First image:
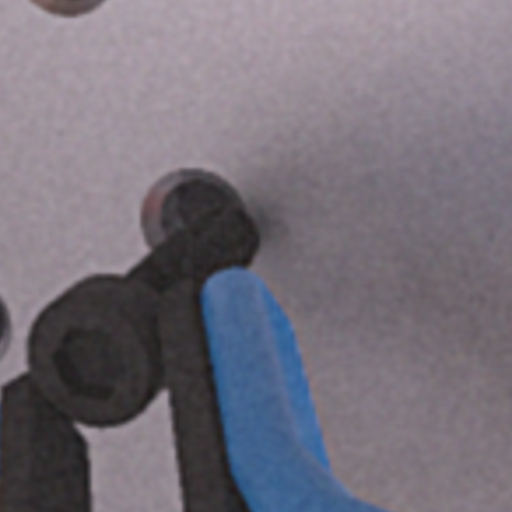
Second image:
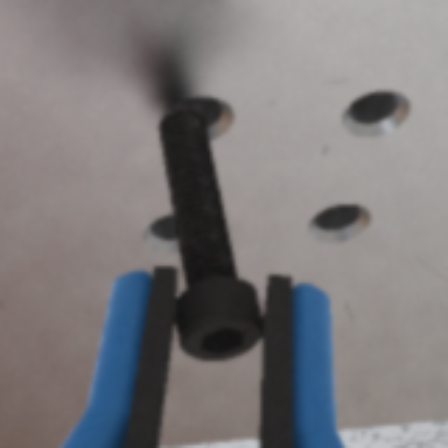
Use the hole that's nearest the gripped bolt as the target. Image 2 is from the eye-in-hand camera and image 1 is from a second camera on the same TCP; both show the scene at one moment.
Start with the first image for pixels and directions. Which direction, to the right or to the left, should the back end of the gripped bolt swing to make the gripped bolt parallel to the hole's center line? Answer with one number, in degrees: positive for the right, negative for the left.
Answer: 0
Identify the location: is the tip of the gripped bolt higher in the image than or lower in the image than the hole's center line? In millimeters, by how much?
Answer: Lower, 0.3 mm
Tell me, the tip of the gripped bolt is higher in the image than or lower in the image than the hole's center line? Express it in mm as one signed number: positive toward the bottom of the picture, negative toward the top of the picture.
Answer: 0.3
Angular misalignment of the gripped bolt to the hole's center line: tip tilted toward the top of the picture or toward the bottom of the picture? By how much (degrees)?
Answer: 0 degrees
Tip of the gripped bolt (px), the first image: (225, 237)
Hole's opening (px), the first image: (194, 223)
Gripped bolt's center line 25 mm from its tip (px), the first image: (91, 362)
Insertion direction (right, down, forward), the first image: [0.38, -0.26, 0.89]
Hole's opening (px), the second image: (198, 121)
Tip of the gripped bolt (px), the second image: (181, 123)
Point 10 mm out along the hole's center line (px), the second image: (213, 198)
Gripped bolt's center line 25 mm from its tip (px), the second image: (222, 337)
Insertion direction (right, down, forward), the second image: [-0.18, -0.69, 0.70]
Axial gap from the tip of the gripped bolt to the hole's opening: 1.5 mm
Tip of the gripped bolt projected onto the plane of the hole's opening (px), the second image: (179, 112)
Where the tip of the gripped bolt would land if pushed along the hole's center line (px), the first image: (231, 232)
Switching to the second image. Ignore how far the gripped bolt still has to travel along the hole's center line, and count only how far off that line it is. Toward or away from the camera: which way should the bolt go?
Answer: Away from the camera
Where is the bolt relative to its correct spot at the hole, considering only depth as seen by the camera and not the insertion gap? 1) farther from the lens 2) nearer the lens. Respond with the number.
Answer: 2
